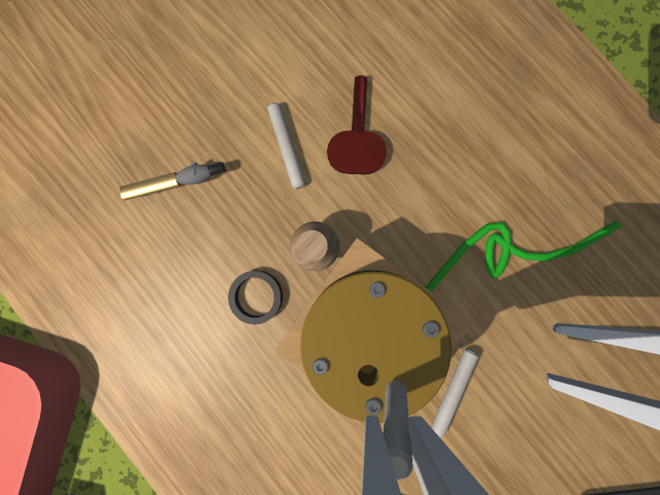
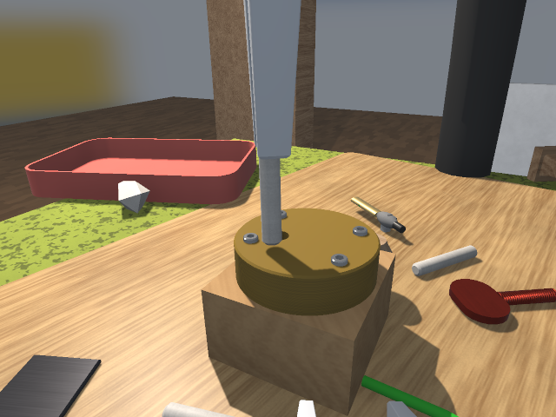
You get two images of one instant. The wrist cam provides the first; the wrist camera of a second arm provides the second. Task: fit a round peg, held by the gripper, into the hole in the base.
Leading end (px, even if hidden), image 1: x=396, y=389
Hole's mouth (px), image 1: x=368, y=375
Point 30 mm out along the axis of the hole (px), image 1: x=372, y=407
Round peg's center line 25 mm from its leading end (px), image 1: x=396, y=417
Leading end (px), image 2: x=272, y=243
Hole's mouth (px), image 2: x=279, y=235
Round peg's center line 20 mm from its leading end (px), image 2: x=270, y=197
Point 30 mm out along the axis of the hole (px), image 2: x=278, y=172
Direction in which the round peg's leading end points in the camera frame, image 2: [0.03, 0.96, 0.28]
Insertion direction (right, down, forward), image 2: [0.01, 0.92, 0.40]
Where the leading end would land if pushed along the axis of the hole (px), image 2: x=272, y=248
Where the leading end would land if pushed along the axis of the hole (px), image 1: x=395, y=386
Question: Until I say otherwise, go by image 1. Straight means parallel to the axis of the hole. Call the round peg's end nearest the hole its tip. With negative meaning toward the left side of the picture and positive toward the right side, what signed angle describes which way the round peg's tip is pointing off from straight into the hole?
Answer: +7°
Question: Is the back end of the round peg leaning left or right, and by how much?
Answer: Left, 7°
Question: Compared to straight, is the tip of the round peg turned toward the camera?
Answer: No
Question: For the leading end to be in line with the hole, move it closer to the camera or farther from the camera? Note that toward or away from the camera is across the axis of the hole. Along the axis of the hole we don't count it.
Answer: Closer
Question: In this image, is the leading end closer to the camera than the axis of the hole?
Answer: No
